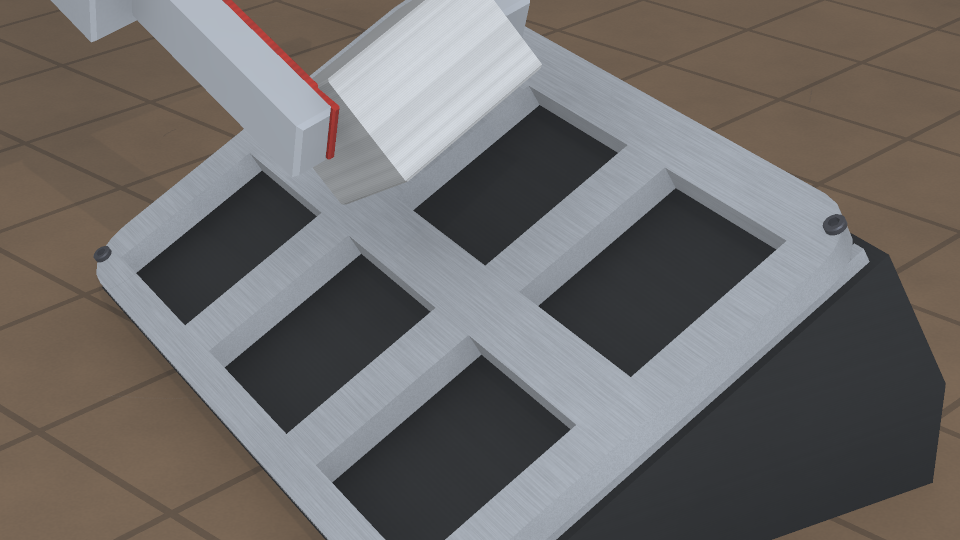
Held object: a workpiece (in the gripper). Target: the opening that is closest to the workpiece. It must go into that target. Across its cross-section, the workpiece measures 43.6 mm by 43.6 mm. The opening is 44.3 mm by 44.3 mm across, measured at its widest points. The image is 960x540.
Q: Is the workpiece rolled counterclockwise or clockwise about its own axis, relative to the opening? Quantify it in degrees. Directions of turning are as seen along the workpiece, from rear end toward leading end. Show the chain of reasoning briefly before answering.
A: Across its leading end, its midline runs from (375, 193) to (503, 84)
Matched to the opening, that would run from (370, 194) to (509, 82)
So it's rolled about 11° counterclockwise
So: counterclockwise, 11 deg

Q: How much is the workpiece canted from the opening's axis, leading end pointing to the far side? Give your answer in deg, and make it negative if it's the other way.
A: -27

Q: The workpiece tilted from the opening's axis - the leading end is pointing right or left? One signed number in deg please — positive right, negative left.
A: 6

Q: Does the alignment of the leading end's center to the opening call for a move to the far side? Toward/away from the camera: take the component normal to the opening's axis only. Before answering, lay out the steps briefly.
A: Leading end at (440, 138), opening at (507, 171)
Gap along the axis ≈ 20.0 mm
Pushed straight in, it lands at (477, 197)
Its miss has a component of 6.2 px to the near side
Scale that way ≈ 2.44 px/mm
Offset = 6.2 / 2.44 = 2.5 mm
So: yes
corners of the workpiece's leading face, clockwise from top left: (345, 204), (469, 100), (540, 68), (407, 181)
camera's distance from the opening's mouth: 46.2 cm
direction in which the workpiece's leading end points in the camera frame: [0.60, 0.78, 0.18]
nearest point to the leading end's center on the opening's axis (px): (472, 111)
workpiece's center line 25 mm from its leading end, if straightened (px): (391, 59)
